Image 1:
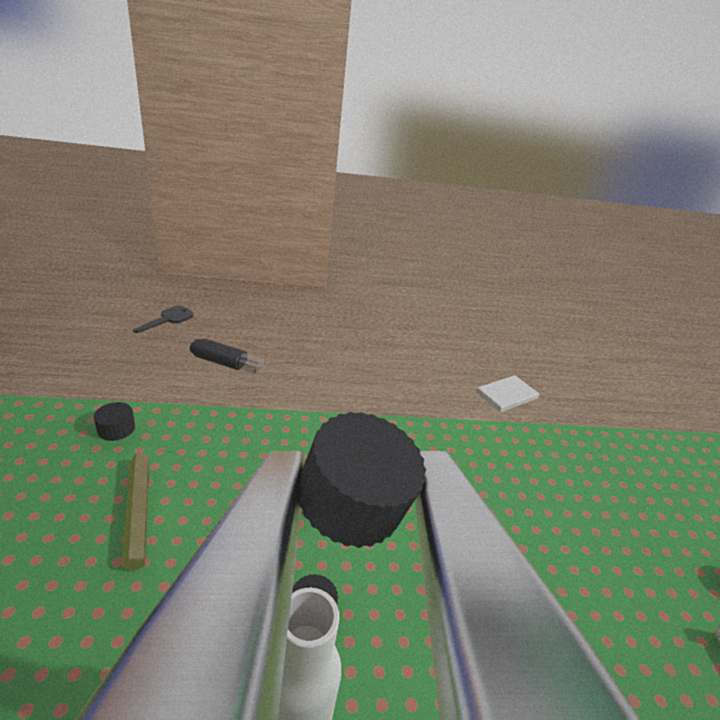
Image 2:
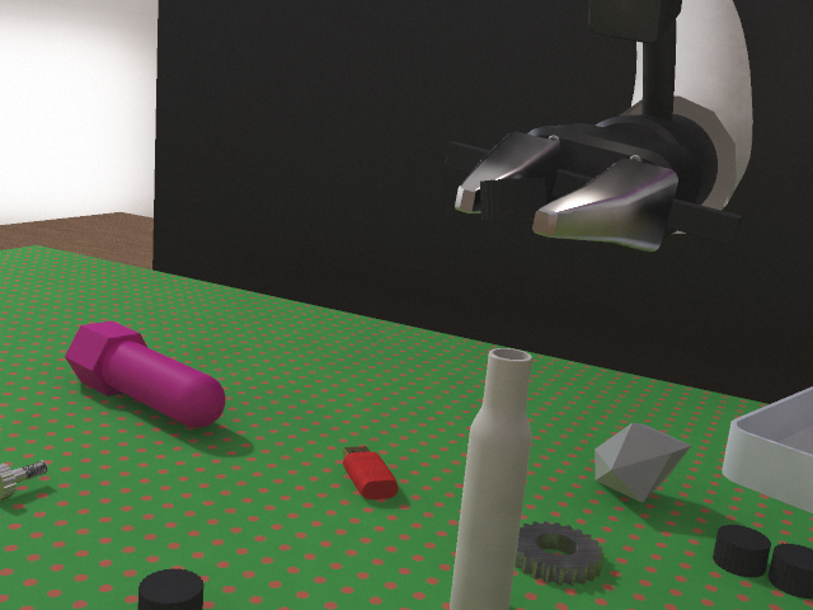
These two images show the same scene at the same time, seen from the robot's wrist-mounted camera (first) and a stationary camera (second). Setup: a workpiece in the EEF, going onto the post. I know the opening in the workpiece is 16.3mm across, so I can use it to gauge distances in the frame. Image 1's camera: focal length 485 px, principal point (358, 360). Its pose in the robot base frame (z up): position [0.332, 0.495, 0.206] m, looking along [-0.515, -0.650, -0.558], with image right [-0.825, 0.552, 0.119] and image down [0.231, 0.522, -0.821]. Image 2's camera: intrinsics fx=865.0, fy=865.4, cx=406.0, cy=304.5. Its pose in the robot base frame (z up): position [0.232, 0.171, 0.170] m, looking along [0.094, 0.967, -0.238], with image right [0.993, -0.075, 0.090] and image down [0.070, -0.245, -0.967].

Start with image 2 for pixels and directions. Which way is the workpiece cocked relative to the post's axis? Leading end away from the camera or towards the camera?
Towards

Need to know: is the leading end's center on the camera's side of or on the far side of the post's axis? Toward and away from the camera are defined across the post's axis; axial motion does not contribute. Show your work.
Image 2: leading end at (513, 218), post at (510, 354)
Image 1: leading end at (350, 496), post at (309, 615)
Let g be the gap along the axis, d the offset away from image 2's camera, and s the offset to the right in image 2
s ≈ -4.5 mm
In image 2 it looks 43.9 mm out along the axis: 0.96 g + 0.28 d = 43.9
In image 1 it looks 20.7 mm out along the axis: 0.47 g - 0.81 d - 0.35 s = 20.7
Solving: g = 45.0 mm, d = 2.5 mm
So: Far side

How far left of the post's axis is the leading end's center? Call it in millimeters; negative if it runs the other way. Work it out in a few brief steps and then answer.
Leading end at (513, 218), post at (510, 354)
Gap along the axis ≈ 45.0 mm
Pushed straight on, it lands at (497, 350)
Its miss has a component of 13.5 px left
Scale that way ≈ 2.99 px/mm
Offset = 13.5 / 2.99 = 4.5 mm
So: 4.5

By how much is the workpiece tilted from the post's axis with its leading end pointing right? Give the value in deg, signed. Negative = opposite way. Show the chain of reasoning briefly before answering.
Leading end at (513, 218)
10 mm back along its center line: (512, 187)
If it were straight, that would be at (517, 188)
The difference has a component of 4.8 px left
At about 3.11 px/mm, that's 4.8 / 3.11 = 1.5 mm
Its top leans asin(1.5 / 10) = 9° that way, so its leading end points right
So: 9
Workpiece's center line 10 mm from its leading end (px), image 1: (366, 464)
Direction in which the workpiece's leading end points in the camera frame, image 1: [-0.30, 0.75, 0.59]
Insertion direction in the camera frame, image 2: [-0.09, 0.97, 0.24]
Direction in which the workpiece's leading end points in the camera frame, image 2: [0.04, 0.99, 0.09]
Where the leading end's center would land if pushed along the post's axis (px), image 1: (330, 619)

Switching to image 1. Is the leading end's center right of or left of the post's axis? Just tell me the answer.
Right
